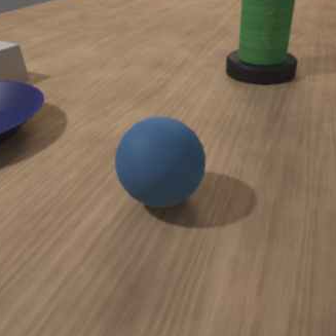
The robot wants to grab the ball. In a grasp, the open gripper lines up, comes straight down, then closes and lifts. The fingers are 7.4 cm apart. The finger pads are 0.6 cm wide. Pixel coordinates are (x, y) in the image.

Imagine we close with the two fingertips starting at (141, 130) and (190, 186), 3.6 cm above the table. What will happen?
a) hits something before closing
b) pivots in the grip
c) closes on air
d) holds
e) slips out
d
